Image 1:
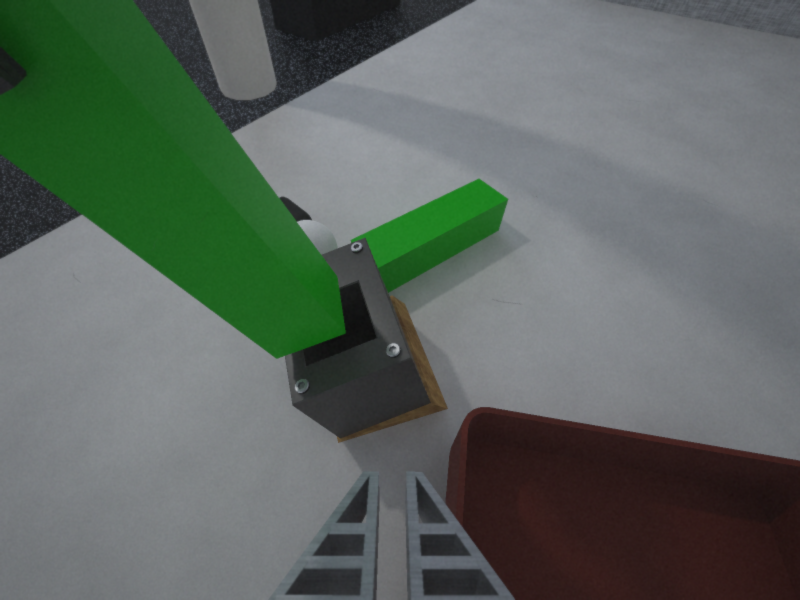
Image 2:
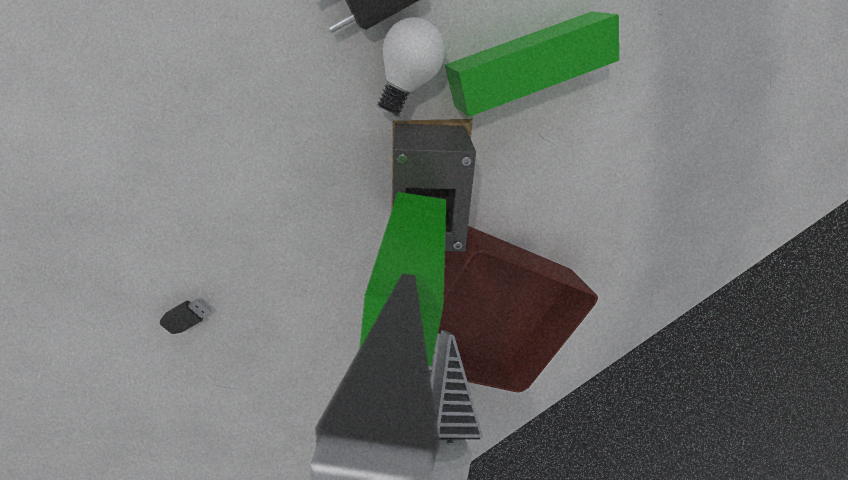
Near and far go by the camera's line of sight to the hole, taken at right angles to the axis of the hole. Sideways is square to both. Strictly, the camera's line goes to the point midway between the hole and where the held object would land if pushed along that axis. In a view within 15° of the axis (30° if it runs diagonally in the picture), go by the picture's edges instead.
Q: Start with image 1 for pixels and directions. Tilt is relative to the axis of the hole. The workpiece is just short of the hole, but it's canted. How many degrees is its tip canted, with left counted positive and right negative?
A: -4.0°
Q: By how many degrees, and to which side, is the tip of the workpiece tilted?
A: 4.0° to the right
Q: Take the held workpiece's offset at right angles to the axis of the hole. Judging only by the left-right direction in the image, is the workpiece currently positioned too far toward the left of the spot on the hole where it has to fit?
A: Yes
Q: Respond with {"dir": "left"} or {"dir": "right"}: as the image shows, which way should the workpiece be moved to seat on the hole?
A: {"dir": "right"}
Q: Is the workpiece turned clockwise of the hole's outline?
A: Yes.
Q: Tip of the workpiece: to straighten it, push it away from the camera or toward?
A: Away
